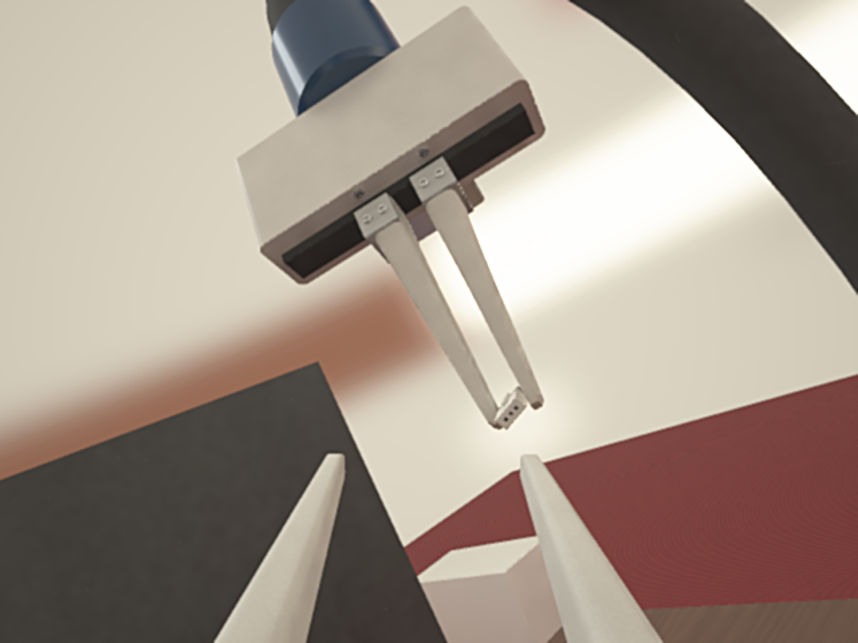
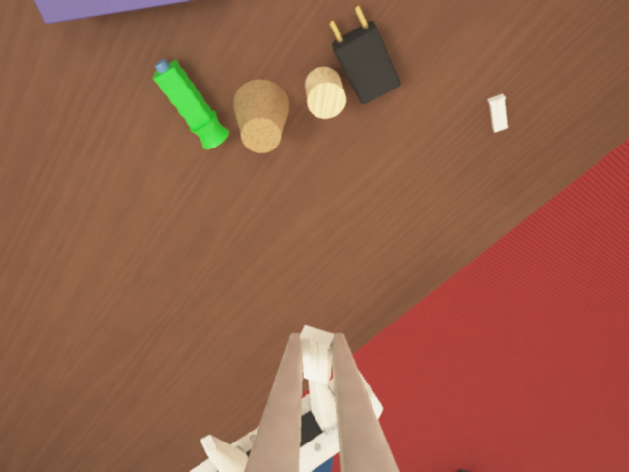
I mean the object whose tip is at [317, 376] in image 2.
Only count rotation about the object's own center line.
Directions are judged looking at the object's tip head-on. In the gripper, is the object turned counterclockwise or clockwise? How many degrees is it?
counterclockwise, 20 deg

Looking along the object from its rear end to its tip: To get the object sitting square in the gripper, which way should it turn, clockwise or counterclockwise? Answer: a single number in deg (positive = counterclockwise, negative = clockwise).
20

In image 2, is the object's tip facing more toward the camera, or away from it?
away

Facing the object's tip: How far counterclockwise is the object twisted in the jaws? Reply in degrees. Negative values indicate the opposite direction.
20

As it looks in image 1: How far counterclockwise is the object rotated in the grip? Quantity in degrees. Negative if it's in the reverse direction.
20
